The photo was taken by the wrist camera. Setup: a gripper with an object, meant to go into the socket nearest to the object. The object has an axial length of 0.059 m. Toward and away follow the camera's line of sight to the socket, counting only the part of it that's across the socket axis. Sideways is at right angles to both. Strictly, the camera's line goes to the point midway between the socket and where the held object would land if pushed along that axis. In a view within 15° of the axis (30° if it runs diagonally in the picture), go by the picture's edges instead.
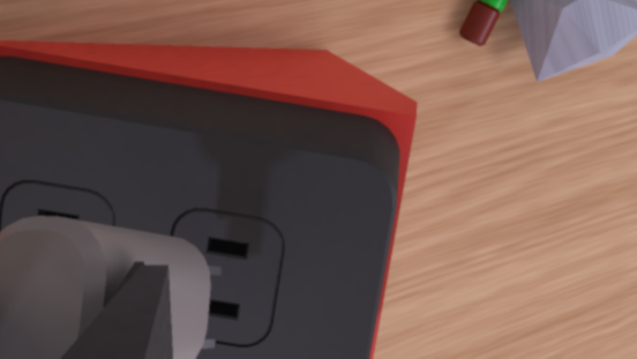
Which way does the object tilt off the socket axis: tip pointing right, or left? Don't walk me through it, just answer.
Right
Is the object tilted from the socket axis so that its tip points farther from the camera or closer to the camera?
Farther
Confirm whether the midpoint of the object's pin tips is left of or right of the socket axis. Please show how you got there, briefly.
Tip at (202, 306), socket at (222, 278)
Gap along the axis ≈ 12.7 mm
Pushed straight in, it lands at (215, 277)
Its miss has a component of 6.7 px left
Scale that way ≈ 5.22 px/mm
Offset = 6.7 / 5.22 = 1.3 mm
Answer: Left
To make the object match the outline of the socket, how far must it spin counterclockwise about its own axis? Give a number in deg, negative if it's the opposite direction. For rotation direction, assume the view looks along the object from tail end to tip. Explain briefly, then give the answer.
Across its tip, its midline runs from (198, 346) to (205, 266)
Matched to the socket, that would run from (192, 346) to (212, 267)
So it's rolled about 10° counterclockwise
Answer: -10
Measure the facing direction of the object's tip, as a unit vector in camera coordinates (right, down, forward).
[0.19, 0.23, 0.95]
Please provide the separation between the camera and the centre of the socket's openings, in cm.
22.1 cm
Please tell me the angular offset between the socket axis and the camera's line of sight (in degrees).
26°
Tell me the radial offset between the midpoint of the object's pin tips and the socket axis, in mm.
1.3 mm
